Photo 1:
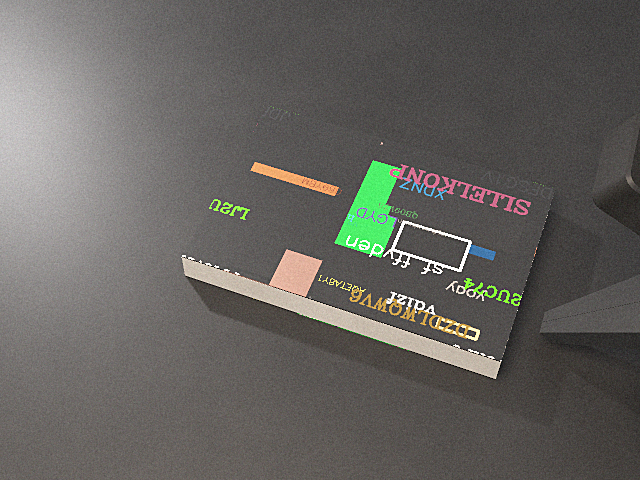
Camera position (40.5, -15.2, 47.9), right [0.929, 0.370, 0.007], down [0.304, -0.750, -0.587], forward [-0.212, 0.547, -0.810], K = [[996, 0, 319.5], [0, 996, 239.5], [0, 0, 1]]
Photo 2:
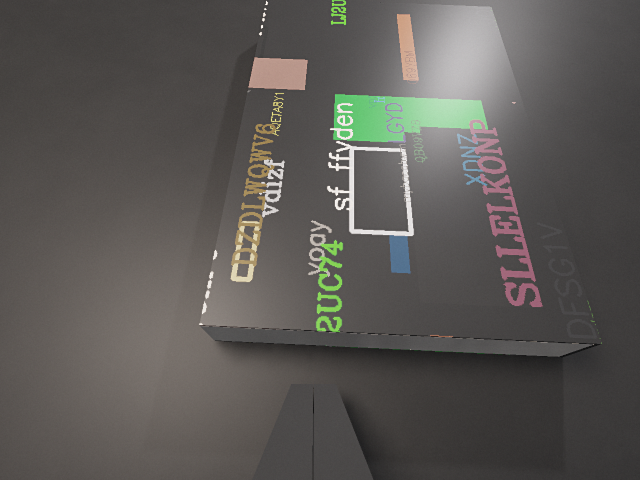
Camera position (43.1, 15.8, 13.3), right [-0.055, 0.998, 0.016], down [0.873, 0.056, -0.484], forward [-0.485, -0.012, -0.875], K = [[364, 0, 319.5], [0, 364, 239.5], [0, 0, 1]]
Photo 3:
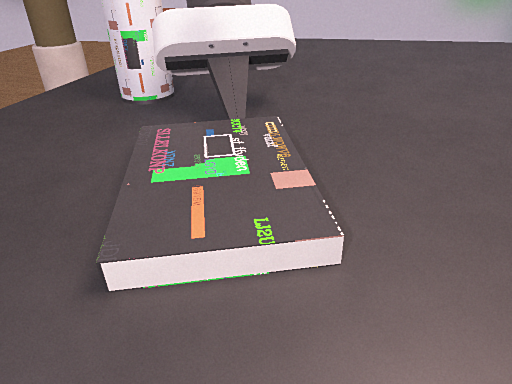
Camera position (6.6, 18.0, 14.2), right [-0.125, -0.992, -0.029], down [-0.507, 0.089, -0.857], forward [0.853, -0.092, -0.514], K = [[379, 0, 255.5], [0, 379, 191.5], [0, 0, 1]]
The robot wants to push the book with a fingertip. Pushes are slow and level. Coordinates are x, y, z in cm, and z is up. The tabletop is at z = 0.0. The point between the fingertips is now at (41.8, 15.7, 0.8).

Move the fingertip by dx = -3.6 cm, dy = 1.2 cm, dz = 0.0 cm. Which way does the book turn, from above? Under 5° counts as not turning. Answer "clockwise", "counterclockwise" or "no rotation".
no rotation

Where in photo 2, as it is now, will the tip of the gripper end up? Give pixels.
(353, 289)
